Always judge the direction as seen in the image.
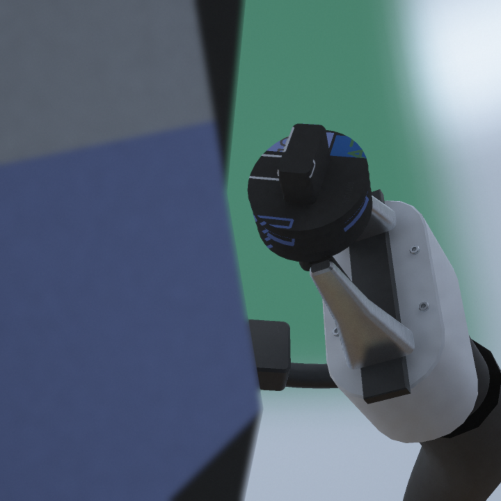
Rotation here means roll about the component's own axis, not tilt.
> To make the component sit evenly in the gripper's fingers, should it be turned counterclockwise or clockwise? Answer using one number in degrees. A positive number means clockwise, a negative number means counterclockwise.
-17

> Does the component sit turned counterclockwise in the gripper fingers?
no
